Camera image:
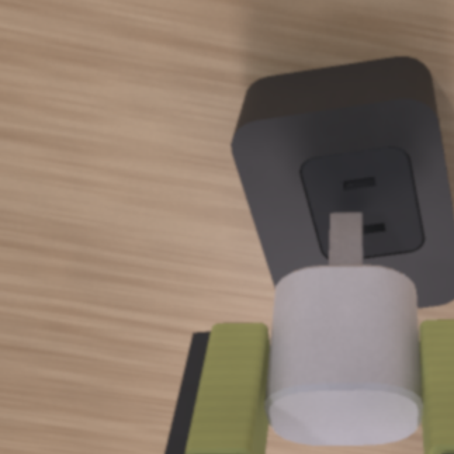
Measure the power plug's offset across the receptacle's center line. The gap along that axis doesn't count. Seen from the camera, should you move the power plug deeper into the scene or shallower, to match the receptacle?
Shallower
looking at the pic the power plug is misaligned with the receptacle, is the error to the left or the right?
to the left
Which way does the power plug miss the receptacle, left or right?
left
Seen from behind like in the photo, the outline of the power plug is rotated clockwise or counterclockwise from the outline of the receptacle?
clockwise
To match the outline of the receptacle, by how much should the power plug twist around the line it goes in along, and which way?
Anticlockwise, 9°.
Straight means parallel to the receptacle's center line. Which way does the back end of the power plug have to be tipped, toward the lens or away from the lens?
Toward the lens
